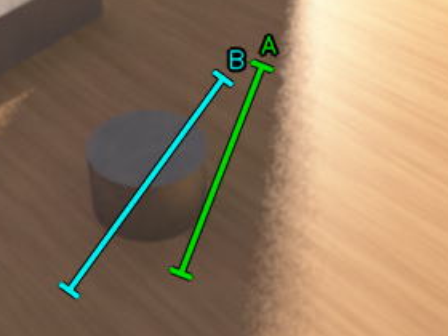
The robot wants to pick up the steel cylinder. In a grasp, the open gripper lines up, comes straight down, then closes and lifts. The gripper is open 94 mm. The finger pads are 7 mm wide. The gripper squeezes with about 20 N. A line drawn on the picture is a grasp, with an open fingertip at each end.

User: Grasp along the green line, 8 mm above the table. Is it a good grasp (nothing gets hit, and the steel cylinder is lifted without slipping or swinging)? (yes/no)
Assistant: no
